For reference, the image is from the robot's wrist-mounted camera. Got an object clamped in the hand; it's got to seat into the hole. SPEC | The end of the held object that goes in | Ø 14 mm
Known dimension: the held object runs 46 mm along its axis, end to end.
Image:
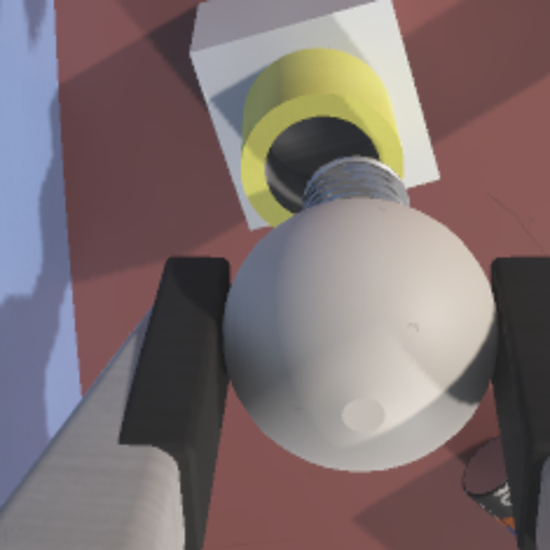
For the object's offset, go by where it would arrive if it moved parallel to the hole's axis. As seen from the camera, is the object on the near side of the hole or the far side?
far
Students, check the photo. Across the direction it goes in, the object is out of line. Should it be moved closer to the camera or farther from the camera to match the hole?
Closer
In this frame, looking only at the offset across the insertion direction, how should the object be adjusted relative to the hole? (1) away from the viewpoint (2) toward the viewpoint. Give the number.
2
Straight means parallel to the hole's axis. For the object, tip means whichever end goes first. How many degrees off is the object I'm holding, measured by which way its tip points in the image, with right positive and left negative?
3°
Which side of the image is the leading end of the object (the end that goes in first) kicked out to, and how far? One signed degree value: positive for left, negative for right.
-3°
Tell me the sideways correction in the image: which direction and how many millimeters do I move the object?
Left, 3.7 mm
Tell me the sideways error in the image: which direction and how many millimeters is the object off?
Right, 3.7 mm
